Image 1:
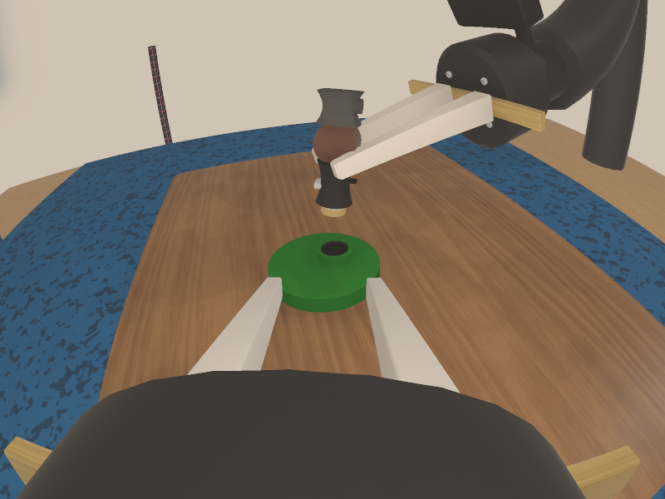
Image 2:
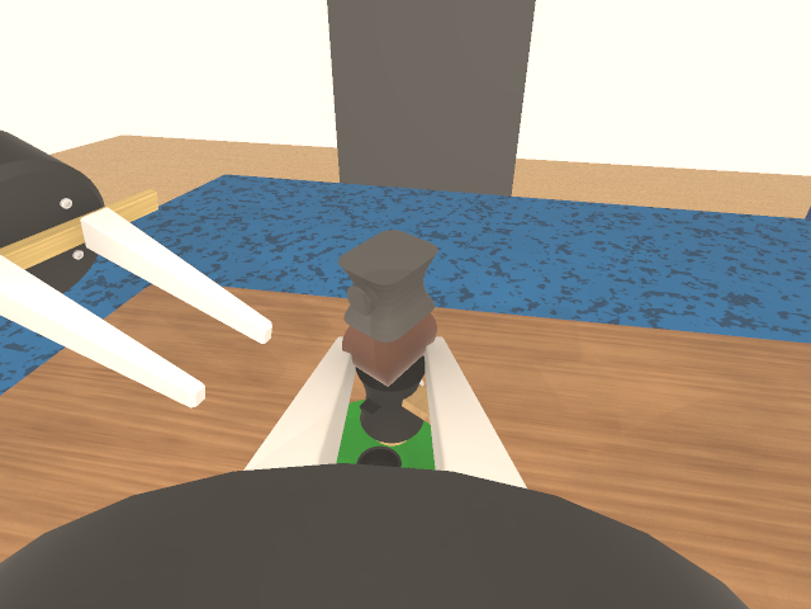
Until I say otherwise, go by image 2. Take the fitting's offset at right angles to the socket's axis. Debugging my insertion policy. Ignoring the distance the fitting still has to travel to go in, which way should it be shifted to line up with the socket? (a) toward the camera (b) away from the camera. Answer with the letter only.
b
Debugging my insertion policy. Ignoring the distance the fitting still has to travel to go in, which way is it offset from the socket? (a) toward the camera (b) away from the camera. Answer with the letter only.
a
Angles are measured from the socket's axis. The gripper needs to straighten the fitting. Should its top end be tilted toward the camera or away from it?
away
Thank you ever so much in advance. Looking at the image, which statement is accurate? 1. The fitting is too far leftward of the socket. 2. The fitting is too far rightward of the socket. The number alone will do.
2
